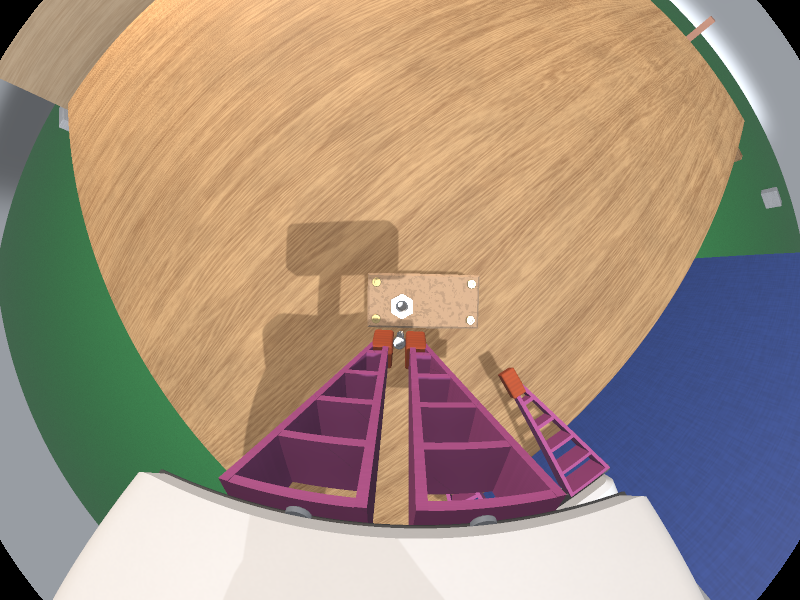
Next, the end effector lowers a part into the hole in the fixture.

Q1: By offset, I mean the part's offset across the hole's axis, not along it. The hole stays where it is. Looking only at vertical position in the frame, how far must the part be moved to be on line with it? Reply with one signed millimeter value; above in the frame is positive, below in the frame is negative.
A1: +15 mm
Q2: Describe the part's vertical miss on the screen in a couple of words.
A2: Too far down
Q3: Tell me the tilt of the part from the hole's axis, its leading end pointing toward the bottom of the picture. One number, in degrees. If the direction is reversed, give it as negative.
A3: 0
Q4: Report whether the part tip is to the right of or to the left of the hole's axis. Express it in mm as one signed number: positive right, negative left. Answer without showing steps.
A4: -1
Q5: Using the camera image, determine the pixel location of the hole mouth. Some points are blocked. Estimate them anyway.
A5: (401, 306)
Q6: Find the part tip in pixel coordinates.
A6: (400, 334)
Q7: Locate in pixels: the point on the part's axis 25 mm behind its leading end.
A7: (399, 343)
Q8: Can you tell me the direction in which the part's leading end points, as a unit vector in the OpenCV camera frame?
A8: [0.02, -0.05, 1.00]
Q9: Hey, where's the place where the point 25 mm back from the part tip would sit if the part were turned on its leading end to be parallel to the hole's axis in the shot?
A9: (399, 343)
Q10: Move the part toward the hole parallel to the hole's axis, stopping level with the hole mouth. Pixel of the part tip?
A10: (400, 332)
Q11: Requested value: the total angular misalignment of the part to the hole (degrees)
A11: 1 degree
